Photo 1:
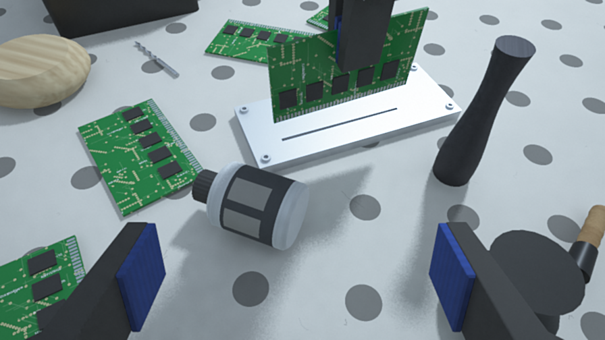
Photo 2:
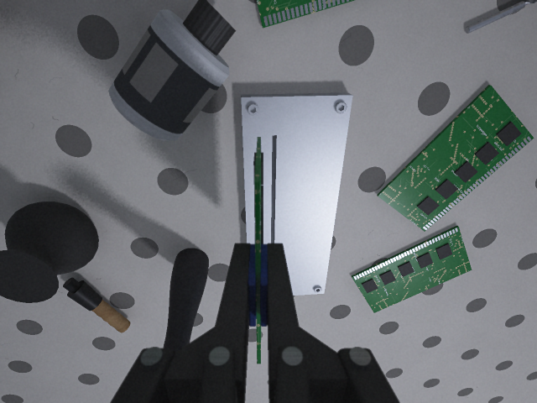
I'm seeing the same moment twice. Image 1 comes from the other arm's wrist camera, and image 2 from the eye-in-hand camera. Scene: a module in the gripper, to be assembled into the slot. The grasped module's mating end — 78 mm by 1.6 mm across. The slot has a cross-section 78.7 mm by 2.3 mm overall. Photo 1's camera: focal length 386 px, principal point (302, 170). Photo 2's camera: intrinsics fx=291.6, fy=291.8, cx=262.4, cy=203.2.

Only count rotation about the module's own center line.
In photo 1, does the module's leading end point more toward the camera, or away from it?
away
